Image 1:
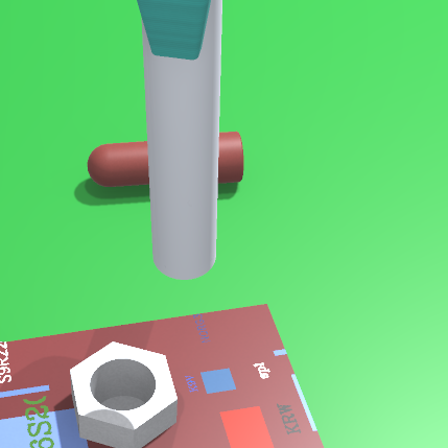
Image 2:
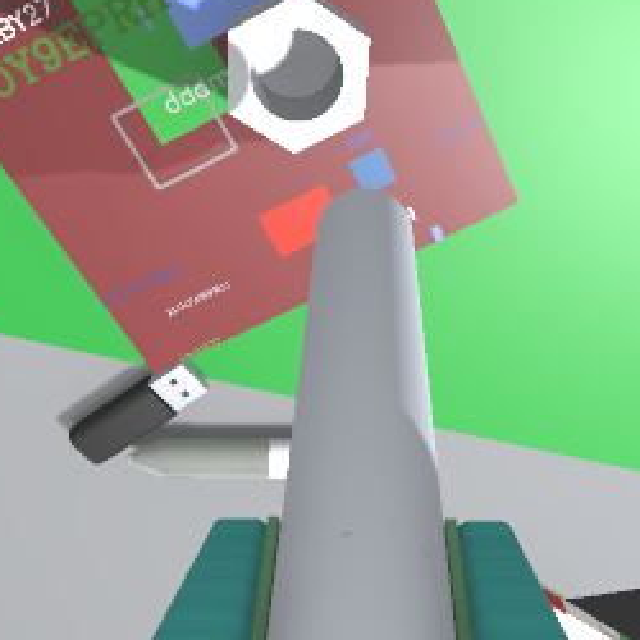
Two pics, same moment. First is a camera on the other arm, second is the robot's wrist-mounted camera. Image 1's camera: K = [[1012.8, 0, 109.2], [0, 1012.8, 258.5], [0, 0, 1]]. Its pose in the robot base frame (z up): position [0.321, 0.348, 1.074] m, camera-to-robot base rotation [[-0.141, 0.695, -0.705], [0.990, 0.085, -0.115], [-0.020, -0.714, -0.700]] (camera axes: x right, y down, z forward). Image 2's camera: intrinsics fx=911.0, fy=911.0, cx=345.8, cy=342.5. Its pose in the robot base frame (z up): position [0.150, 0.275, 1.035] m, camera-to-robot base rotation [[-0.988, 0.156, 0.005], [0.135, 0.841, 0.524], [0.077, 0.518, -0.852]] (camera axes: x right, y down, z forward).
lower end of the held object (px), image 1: (184, 255)
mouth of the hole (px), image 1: (122, 384)
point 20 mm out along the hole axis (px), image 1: (122, 335)
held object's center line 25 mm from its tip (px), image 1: (183, 182)
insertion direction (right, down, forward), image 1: [0.02, 0.71, 0.70]
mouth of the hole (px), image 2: (297, 76)
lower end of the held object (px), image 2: (364, 233)
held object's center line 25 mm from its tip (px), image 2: (363, 307)
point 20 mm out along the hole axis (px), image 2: (301, 107)
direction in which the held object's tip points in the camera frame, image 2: [0.02, -0.50, 0.86]
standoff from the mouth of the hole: 43.4 mm
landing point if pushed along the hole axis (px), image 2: (343, 143)
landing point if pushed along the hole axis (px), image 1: (179, 369)
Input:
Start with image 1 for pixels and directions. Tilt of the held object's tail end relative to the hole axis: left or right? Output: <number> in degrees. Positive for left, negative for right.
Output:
+2
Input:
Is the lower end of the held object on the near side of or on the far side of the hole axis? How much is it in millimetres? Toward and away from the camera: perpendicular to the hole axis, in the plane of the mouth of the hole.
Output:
5.5 mm to the far side
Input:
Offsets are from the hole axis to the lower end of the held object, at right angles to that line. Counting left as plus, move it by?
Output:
15.2 mm
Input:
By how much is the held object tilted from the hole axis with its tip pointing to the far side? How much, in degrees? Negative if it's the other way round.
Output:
+5
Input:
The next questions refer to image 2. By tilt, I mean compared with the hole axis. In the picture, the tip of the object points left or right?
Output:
right
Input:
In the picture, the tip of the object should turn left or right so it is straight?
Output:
left
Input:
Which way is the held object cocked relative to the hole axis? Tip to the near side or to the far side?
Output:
far side
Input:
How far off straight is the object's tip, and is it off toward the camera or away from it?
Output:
2°, away from the camera
